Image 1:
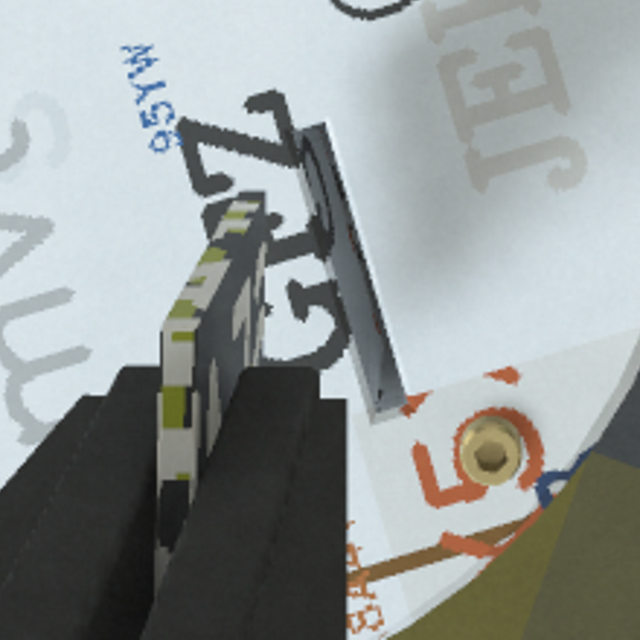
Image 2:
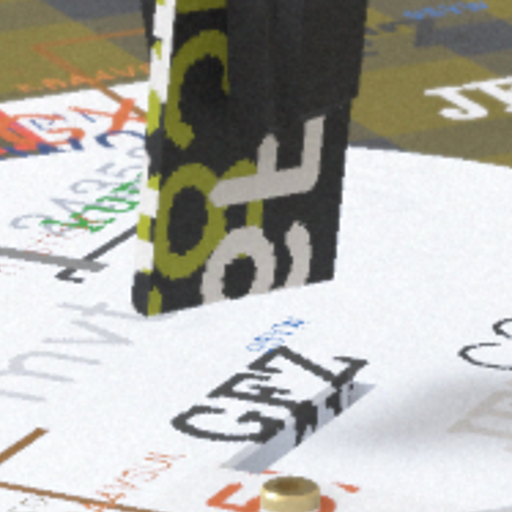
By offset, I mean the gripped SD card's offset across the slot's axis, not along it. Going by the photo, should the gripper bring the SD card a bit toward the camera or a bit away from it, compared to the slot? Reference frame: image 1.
A bit toward the camera, 3.4 mm.

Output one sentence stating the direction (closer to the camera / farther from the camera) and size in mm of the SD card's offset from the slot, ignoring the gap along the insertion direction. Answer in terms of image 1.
The SD card is 3.4 mm farther from the camera.

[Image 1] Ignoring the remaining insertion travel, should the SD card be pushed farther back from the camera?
No.

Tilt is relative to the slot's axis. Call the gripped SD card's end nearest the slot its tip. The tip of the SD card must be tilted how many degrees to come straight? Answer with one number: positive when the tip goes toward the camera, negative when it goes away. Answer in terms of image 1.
+7°

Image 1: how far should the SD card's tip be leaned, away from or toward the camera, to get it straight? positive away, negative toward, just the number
-7°

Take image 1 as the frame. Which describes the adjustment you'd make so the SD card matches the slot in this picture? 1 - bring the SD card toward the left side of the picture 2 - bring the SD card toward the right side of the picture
2

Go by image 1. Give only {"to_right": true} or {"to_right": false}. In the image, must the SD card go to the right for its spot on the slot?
{"to_right": true}

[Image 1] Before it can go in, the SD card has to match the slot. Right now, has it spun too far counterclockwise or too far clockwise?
clockwise

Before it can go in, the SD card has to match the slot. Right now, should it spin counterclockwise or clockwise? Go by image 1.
counterclockwise
